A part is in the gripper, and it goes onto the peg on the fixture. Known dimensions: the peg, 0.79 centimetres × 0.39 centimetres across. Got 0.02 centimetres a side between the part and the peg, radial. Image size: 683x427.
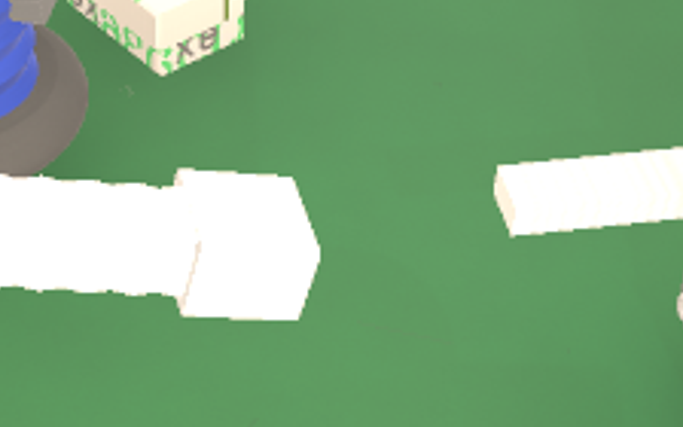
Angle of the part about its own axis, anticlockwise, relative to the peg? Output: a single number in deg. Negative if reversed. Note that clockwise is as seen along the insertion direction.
3
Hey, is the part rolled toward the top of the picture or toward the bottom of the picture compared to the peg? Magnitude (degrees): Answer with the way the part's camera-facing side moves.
Up, 3 deg
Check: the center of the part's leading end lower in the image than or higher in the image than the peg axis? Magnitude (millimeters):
Lower, 3.0 mm
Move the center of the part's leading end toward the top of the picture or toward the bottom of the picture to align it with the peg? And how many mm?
Up, 3.0 mm
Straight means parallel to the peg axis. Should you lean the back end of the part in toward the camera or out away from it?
away
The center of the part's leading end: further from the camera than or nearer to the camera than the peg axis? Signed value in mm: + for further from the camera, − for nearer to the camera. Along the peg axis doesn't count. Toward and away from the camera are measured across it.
-5.5
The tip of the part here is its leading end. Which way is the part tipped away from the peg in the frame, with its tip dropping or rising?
dropping
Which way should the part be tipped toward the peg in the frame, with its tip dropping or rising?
rising
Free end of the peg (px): (504, 200)
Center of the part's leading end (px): (295, 248)
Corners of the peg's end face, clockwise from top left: (497, 166), (516, 210), (511, 235), (493, 191)
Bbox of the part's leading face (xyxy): [270, 174, 322, 323]
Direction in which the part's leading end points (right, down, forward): [0.96, 0.02, 0.29]
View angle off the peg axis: 73 deg
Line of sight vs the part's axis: 70 deg
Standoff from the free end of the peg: 26.2 mm
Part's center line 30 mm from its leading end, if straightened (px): (29, 276)
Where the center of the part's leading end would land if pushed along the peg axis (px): (521, 225)
